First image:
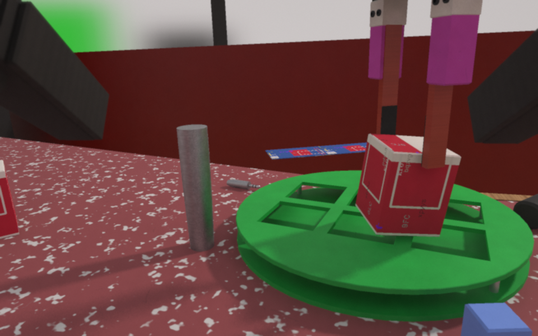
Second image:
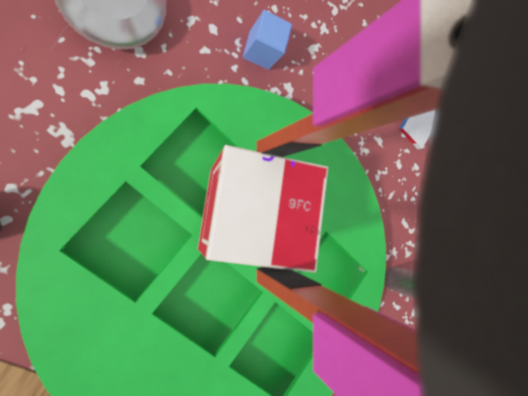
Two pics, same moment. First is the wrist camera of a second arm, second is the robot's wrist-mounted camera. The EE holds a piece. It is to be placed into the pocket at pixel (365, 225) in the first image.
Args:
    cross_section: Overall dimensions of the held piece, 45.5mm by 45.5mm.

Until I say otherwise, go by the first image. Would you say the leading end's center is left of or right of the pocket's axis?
Right

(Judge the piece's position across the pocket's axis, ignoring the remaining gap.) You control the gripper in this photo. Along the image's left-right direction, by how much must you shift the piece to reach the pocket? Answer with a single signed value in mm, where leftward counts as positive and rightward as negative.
+20.1 mm
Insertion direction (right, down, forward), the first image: [0.03, 0.96, 0.28]

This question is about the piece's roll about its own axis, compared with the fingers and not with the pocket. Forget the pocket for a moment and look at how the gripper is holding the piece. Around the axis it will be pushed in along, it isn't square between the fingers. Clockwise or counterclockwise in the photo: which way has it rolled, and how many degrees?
clockwise, 10 degrees

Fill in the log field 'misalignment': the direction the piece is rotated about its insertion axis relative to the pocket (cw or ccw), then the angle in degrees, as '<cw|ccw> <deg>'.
ccw 31

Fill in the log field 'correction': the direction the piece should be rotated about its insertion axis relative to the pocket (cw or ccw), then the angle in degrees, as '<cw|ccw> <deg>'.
cw 31
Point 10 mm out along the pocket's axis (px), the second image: (276, 227)
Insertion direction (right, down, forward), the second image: [-0.36, 0.00, 0.93]

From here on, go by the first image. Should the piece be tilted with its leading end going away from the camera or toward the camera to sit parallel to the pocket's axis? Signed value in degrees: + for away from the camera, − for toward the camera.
-1
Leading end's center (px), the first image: (394, 220)
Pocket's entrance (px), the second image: (270, 226)

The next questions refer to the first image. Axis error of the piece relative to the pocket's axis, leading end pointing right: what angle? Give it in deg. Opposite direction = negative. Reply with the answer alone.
-8
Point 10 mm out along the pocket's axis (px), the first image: (366, 213)
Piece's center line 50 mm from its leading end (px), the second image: (266, 211)
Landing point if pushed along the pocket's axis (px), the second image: (240, 214)
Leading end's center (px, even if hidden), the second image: (242, 215)
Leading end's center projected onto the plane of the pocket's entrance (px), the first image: (394, 226)

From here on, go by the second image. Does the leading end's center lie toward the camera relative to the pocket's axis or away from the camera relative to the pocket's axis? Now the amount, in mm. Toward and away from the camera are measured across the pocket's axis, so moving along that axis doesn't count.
Toward, 20.2 mm

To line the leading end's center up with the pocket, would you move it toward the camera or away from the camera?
Away

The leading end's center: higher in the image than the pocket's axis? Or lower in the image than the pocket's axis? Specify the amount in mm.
Higher, 3.4 mm

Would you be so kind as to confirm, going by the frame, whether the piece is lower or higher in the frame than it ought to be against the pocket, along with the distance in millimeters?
Higher, 3.4 mm
